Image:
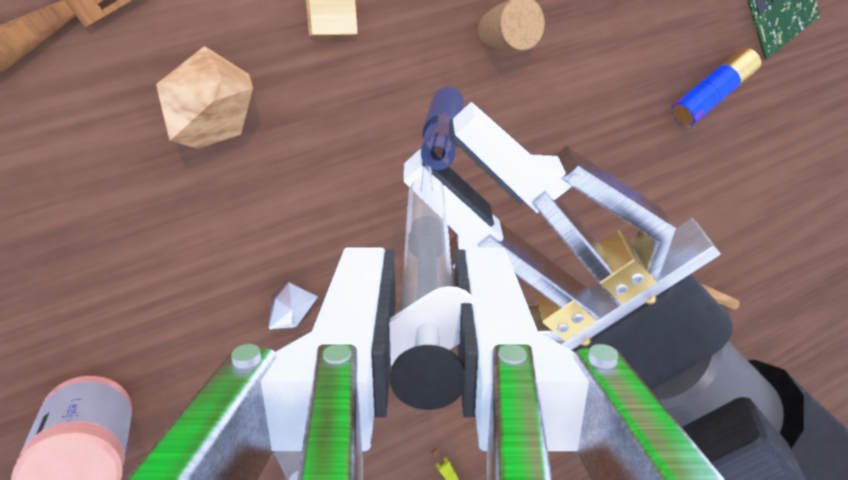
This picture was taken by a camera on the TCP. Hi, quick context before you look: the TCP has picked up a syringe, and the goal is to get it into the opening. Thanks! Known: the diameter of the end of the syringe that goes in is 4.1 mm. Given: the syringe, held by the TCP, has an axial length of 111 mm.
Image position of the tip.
(426, 170)

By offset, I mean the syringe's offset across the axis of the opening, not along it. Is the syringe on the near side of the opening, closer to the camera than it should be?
No

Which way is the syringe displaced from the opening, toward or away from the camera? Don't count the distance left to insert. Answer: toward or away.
away

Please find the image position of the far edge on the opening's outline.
(436, 160)

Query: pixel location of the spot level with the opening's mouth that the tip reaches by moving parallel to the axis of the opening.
(428, 163)

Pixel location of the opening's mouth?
(437, 153)

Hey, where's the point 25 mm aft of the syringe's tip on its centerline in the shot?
(426, 197)

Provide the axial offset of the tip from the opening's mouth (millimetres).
7.5

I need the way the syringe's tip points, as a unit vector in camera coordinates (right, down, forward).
[0.00, -0.44, 0.90]

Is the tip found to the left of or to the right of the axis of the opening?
left

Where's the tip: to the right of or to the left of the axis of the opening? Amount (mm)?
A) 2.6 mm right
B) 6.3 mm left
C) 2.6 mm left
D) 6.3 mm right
C

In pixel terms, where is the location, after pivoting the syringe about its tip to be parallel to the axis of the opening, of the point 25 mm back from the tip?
(420, 197)
